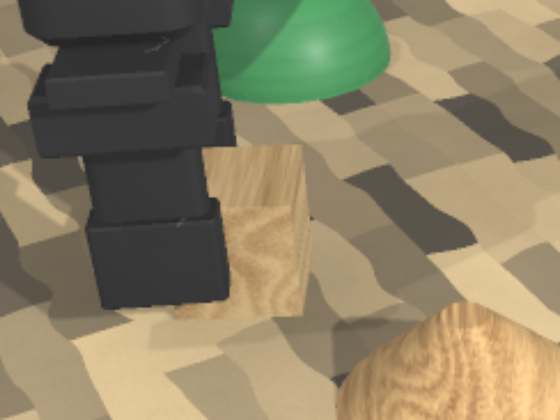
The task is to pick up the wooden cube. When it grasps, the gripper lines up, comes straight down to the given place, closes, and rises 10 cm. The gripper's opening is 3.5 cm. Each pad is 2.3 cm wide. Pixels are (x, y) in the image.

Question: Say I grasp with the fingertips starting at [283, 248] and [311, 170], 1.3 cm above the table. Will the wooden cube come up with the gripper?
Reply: No
